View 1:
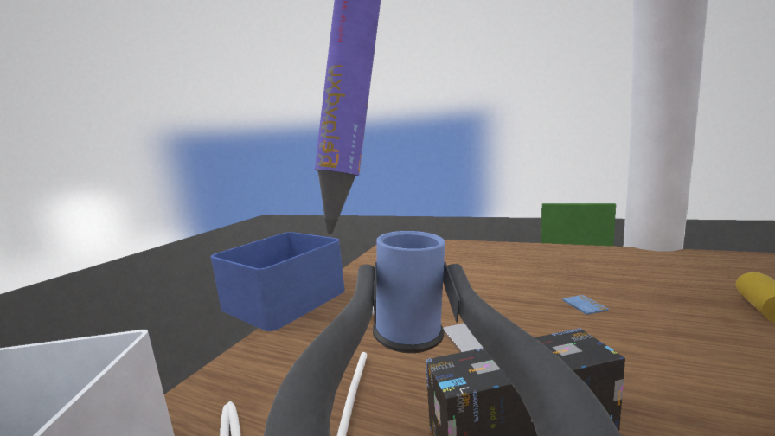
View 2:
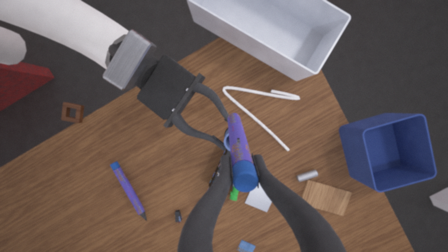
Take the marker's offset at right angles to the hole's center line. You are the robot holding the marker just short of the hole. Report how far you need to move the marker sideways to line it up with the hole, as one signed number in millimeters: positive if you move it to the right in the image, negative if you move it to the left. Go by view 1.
+29.4 mm

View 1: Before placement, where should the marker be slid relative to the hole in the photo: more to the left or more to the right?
It should be slid more to the right.

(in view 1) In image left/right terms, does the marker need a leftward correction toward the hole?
No

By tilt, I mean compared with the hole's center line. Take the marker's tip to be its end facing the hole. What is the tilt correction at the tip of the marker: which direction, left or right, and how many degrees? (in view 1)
Right, 7°

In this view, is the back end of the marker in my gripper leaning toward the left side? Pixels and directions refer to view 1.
No

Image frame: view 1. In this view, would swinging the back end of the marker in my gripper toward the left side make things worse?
No

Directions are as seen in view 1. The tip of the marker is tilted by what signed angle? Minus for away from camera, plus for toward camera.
+9°

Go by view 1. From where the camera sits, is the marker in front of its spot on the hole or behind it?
in front

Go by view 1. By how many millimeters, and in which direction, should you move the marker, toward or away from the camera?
23.1 mm away from the camera

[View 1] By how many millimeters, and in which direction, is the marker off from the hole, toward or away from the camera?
23.1 mm toward the camera
